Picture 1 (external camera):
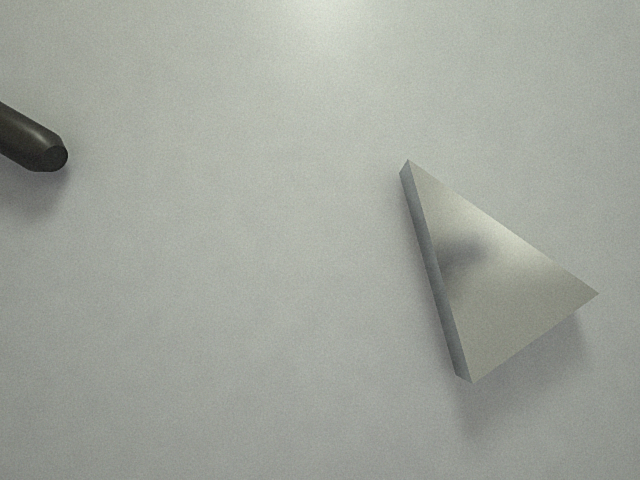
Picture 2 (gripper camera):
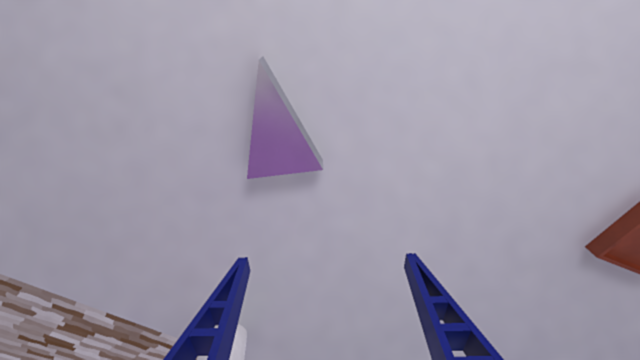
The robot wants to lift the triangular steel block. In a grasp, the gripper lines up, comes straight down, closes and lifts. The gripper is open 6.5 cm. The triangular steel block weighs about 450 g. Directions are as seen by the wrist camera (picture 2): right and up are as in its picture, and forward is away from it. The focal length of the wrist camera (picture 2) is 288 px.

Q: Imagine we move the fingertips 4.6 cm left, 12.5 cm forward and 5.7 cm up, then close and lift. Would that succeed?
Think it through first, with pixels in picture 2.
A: Open fingertips: [231, 154] and [307, 152]
Their height above the table: 1.3 cm
Way in: a finger hits the triangular steel block at [312, 159].
Answer: No.

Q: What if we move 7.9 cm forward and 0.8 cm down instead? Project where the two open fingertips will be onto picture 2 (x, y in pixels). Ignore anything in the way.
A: [277, 242] and [371, 240]

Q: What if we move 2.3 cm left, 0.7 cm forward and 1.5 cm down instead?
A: [200, 292] and [347, 289]

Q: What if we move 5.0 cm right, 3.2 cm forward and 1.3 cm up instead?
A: [358, 222] and [481, 218]

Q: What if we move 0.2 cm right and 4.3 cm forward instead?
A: [271, 242] and [386, 239]
